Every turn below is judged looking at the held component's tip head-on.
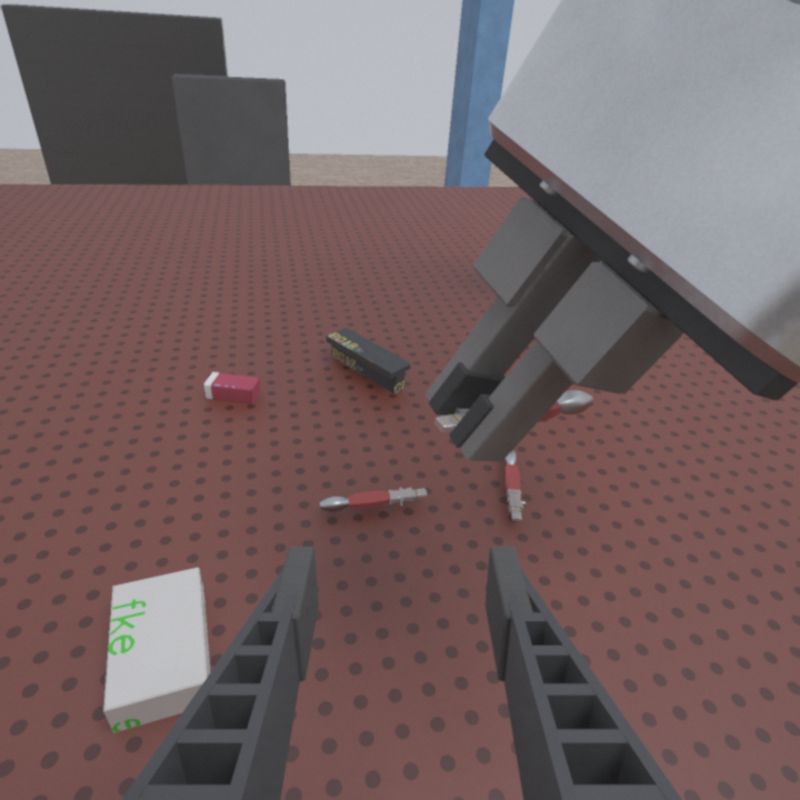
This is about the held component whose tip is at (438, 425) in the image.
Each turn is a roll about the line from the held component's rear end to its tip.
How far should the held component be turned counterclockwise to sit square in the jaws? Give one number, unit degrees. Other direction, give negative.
-12.5
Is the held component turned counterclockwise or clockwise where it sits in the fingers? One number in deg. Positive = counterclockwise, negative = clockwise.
+12.5
